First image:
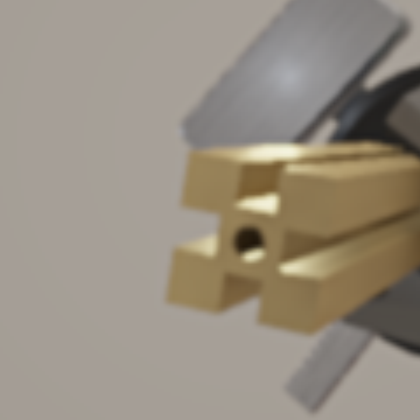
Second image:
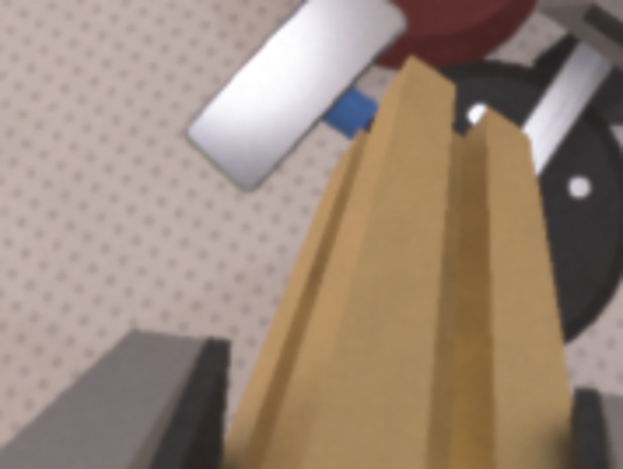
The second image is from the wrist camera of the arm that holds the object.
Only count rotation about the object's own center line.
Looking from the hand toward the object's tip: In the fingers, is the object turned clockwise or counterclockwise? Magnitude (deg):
clockwise, 27 deg
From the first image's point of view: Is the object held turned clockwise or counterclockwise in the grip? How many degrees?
counterclockwise, 27 deg
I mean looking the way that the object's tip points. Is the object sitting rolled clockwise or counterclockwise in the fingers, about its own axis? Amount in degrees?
clockwise, 27 deg
